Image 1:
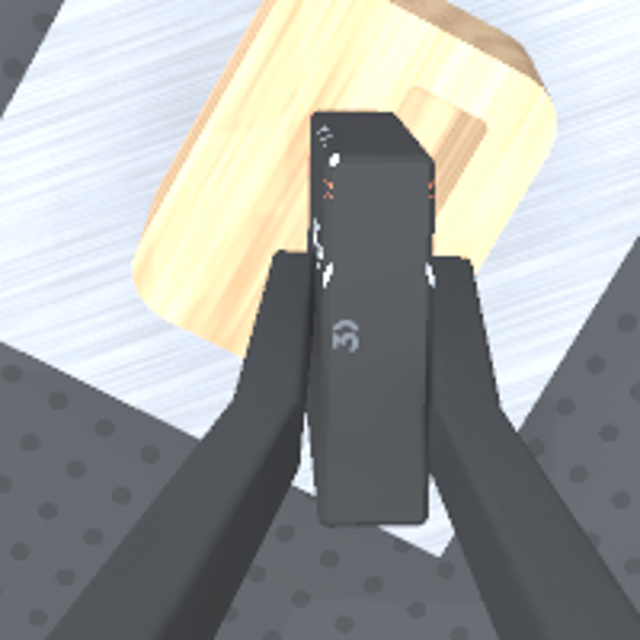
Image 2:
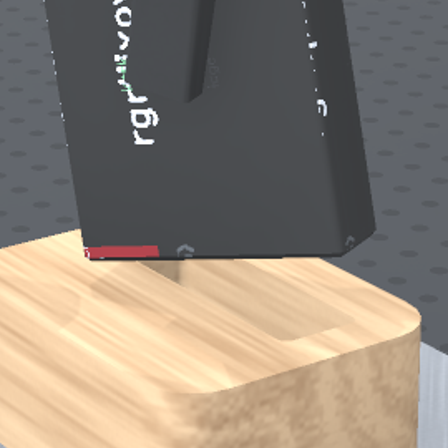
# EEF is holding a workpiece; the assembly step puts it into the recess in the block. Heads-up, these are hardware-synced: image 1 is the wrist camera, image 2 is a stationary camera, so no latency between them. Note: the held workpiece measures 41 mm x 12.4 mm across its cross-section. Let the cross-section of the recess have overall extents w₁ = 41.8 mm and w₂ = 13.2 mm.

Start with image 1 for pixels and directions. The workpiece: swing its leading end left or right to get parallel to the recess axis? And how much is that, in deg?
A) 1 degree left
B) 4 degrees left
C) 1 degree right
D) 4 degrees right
D

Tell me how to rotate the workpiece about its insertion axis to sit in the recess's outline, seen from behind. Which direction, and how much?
Clockwise, 27 degrees

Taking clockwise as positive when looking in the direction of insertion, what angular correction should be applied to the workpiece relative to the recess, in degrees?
27°

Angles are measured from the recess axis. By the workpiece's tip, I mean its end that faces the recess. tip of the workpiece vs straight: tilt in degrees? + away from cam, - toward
+11°

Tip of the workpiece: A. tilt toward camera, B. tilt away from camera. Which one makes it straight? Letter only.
A

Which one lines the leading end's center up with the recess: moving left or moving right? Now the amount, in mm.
right, 5 mm

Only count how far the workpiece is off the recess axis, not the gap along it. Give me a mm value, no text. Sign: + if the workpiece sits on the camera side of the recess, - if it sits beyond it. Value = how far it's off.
-1
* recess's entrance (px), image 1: (381, 224)
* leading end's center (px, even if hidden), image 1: (350, 255)
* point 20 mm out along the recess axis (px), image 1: (386, 282)
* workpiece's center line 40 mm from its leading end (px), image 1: (373, 329)
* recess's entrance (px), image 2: (231, 282)
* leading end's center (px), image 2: (229, 248)
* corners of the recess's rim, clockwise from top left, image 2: (111, 247), (184, 228), (359, 320), (283, 343)
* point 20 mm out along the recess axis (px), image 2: (232, 150)
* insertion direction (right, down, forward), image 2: [-0.01, 0.97, 0.24]
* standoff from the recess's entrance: 7 mm
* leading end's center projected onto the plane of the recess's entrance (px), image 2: (228, 295)
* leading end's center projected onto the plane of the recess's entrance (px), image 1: (350, 235)
